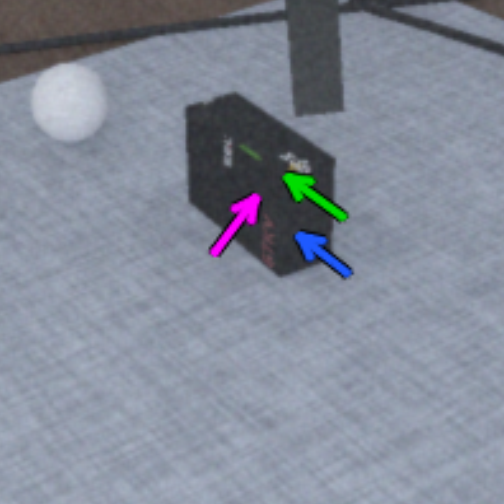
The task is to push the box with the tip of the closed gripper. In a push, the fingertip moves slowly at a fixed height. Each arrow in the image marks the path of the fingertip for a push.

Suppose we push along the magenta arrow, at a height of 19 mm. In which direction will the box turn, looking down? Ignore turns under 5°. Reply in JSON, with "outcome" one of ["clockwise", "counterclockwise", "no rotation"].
{"outcome": "counterclockwise"}
